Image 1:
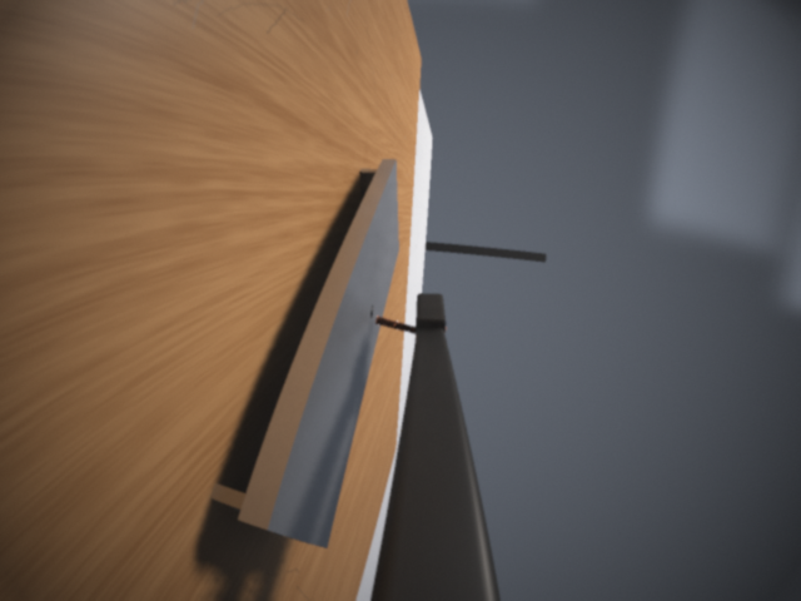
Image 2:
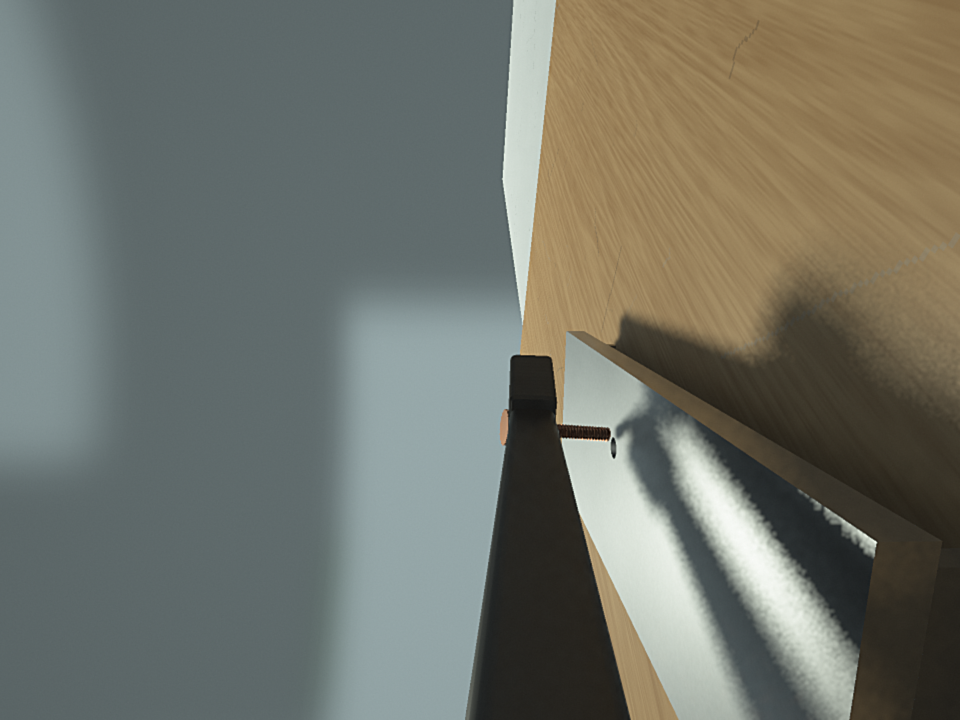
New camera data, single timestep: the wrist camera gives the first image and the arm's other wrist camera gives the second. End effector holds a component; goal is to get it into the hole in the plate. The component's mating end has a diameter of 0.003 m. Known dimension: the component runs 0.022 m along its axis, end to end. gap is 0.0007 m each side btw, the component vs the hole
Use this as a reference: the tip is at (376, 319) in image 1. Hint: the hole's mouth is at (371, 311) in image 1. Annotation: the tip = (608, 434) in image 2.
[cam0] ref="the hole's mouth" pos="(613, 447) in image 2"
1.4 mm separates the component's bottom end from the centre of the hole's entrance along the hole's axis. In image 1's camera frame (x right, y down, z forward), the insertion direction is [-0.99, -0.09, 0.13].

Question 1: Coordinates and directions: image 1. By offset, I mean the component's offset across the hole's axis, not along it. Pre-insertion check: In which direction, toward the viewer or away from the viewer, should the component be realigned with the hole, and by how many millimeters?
Toward the viewer, 2.1 mm
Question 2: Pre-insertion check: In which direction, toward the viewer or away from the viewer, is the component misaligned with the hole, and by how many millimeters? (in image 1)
Away from the viewer, 2.1 mm
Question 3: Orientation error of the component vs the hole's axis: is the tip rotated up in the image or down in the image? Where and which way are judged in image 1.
Up
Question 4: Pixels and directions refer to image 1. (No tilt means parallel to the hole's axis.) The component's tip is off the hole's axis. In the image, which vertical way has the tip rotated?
Up
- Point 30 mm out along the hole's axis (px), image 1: (467, 321)
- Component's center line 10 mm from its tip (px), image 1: (406, 328)
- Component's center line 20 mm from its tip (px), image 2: (513, 427)
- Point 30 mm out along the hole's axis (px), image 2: (468, 448)
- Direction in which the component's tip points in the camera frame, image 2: [0.98, 0.09, 0.18]
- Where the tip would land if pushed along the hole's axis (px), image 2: (614, 434)
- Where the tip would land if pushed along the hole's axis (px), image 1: (372, 319)
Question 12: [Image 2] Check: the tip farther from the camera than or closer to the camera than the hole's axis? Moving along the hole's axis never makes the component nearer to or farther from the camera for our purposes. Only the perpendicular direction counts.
Closer
